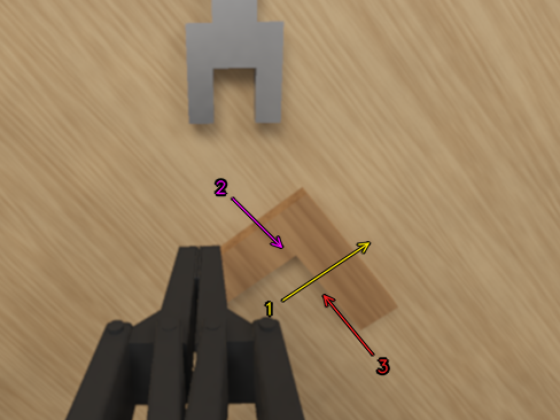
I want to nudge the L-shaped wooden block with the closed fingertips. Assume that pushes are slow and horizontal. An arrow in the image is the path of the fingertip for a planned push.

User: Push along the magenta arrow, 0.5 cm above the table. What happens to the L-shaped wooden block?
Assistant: It slides along with almost no turn.
